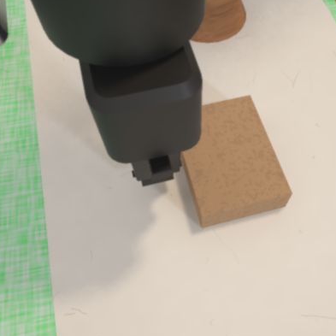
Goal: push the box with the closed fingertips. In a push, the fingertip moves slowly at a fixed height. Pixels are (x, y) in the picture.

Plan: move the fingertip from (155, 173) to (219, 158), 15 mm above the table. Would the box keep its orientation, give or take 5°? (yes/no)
yes
